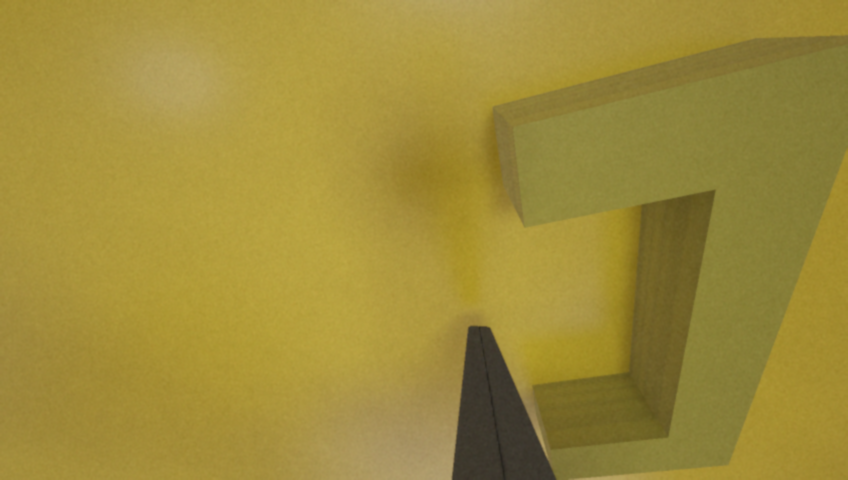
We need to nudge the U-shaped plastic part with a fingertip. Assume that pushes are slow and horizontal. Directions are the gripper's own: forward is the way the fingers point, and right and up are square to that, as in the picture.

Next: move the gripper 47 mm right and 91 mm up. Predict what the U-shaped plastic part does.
It slides, and turns clockwise by about 20° (seen from above).
